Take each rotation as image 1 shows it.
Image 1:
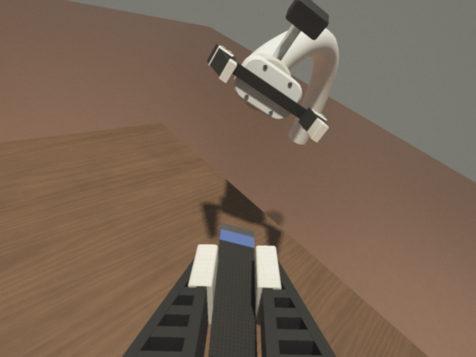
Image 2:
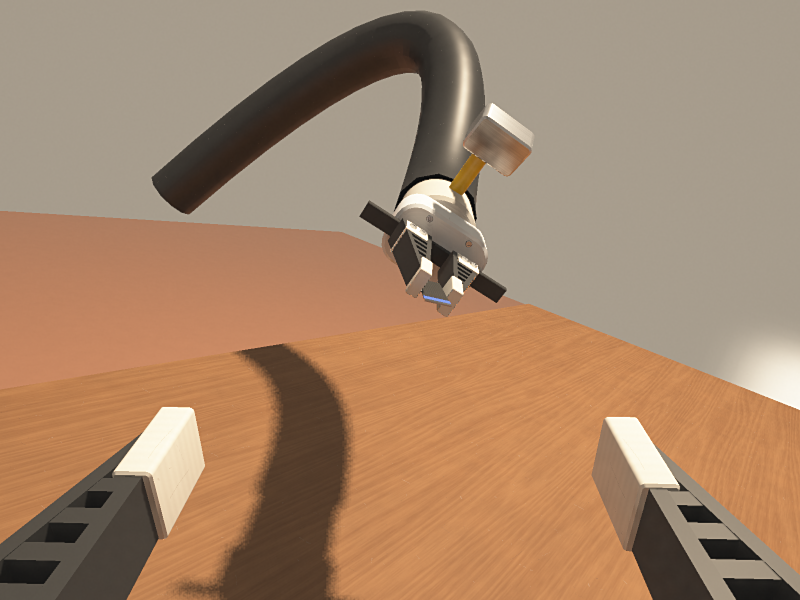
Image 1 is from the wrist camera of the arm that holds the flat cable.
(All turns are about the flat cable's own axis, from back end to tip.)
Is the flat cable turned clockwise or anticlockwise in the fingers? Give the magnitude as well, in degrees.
Clockwise, 19°

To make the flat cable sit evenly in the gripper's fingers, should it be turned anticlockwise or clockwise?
Anticlockwise
